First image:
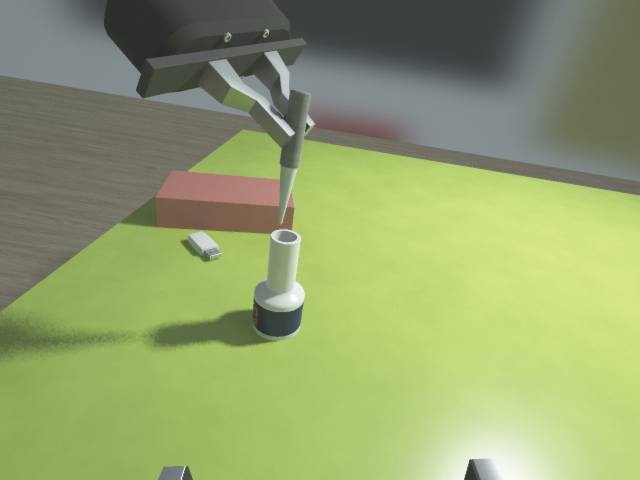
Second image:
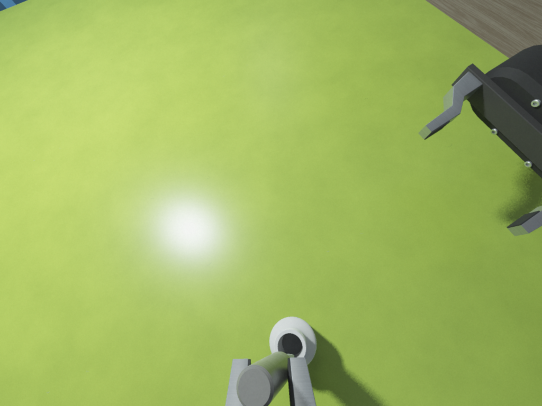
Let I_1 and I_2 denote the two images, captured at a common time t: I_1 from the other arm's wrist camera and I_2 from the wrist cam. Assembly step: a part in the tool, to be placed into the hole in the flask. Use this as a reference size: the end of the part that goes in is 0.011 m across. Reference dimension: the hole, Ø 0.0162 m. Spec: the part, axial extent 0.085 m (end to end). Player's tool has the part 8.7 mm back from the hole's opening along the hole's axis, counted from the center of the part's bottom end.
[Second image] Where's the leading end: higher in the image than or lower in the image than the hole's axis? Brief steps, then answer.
Leading end at [292, 356], hole at [290, 347]
Gap along the axis ≈ 8.7 mm
Pushed straight in, it lands at [293, 354]
Its miss has a component of 7.8 px toward the bottom of the picture
Scale that way ≈ 1.79 px/mm
Offset = 7.8 / 1.79 = 4.4 mm
Answer: lower
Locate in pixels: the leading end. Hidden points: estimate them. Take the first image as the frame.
[280, 223]
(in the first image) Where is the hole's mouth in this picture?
[285, 236]
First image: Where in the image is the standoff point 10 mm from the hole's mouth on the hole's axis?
[287, 223]
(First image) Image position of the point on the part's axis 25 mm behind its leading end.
[285, 188]
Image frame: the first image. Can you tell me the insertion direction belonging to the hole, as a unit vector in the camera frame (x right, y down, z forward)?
[-0.14, 0.86, 0.49]
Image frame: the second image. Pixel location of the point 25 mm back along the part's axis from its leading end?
[285, 362]
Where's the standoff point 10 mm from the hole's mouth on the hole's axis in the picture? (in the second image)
[289, 348]
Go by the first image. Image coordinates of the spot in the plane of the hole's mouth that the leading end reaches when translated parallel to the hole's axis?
[279, 235]
